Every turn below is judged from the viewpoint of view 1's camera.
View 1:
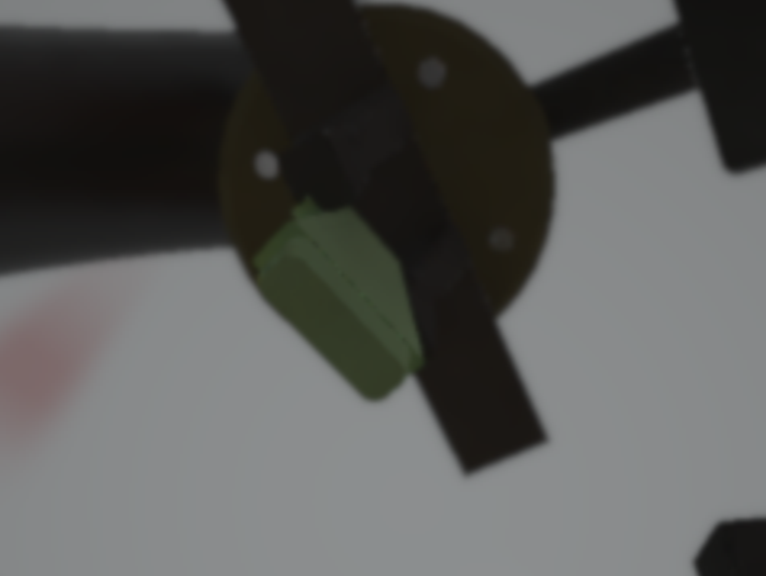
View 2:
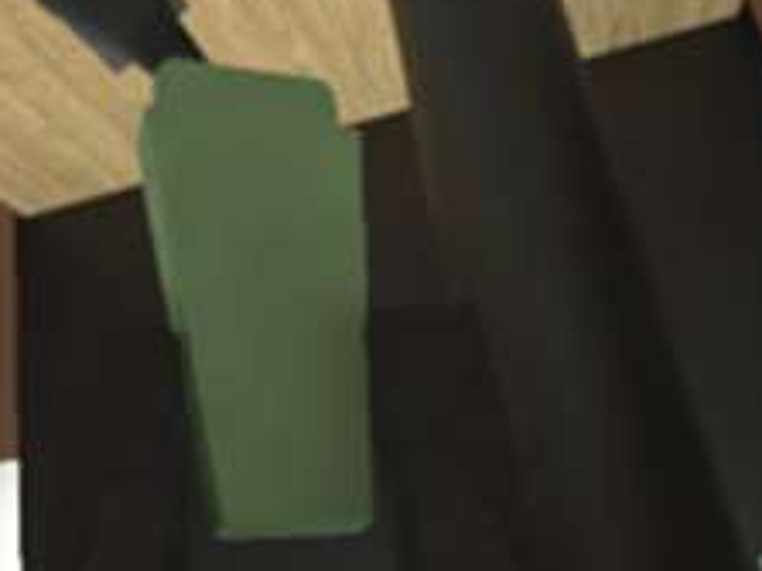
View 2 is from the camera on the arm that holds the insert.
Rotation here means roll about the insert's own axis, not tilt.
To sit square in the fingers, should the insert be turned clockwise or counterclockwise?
Clockwise
